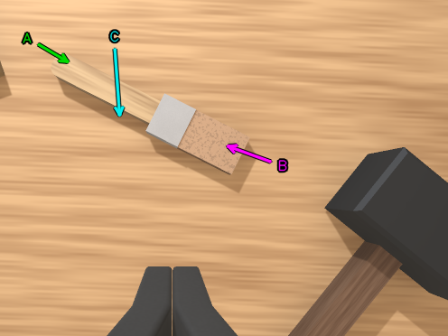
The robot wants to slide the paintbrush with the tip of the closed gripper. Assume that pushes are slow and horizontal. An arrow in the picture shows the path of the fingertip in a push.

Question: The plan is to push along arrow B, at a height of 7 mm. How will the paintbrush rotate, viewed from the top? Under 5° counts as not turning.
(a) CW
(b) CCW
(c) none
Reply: c
